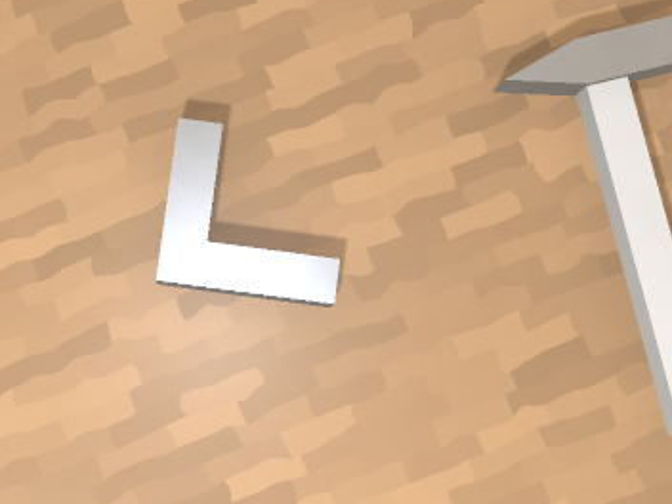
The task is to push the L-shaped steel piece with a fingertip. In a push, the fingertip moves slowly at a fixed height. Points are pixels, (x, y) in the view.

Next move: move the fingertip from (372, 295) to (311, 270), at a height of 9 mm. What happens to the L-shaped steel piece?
It slides along with almost no turn.
